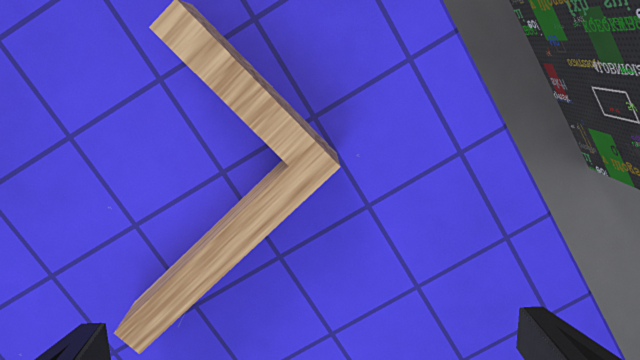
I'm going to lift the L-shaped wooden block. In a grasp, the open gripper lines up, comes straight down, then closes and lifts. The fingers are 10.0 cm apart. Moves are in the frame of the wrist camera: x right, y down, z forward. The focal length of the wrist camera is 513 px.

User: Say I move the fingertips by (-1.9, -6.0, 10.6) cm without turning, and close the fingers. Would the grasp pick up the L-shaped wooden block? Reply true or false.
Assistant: true

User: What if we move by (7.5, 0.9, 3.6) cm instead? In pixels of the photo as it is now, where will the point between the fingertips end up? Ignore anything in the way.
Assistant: (555, 329)

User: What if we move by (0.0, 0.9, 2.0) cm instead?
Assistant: (315, 347)

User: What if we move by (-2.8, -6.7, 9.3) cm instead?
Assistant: (252, 111)

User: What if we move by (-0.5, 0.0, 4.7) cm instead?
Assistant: (301, 293)
